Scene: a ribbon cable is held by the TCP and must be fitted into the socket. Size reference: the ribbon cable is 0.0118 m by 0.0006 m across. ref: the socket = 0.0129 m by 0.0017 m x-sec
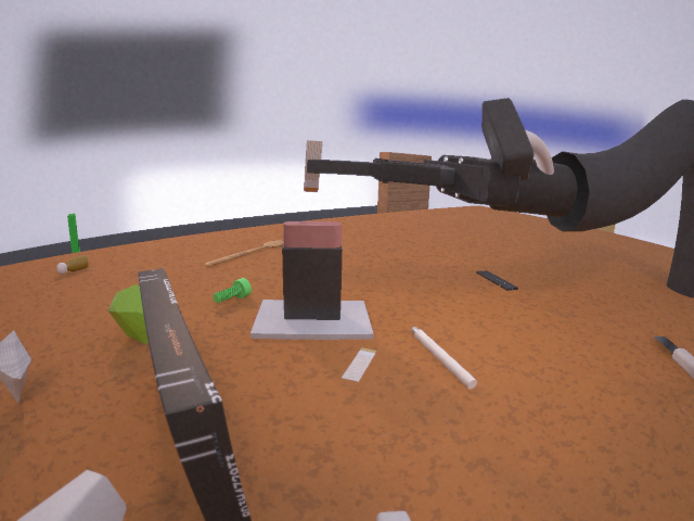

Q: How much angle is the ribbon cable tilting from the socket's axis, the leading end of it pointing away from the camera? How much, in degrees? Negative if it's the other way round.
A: 19
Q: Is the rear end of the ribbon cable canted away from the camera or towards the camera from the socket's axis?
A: Towards
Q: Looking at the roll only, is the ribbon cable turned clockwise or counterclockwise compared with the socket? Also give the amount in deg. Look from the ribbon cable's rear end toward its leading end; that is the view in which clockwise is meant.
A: Hard to tell from this view: probably between 18° clockwise and 16° counterclockwise. A closer look or another angle would help.
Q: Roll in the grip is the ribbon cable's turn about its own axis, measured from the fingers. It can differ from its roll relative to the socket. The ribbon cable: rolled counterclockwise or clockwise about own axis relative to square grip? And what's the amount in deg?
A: Hard to tell from this view: probably between 10° clockwise and 24° counterclockwise. I'd look again from closer, or from another side.
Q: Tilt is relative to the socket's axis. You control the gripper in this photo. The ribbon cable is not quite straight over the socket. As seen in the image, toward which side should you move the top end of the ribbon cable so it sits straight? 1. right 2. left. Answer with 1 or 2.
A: 2
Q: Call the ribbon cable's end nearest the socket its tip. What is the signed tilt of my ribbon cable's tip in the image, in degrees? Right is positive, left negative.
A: -3°
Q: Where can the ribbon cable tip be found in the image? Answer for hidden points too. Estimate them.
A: (310, 192)
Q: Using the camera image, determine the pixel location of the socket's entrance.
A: (308, 223)
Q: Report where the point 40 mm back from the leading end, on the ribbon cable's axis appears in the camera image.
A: (314, 143)
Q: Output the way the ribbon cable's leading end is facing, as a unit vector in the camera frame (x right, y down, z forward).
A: [-0.11, 0.81, 0.57]
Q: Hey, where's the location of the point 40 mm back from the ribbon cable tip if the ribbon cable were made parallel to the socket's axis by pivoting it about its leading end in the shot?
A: (311, 141)
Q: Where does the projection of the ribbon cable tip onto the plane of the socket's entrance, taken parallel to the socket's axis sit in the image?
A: (310, 223)
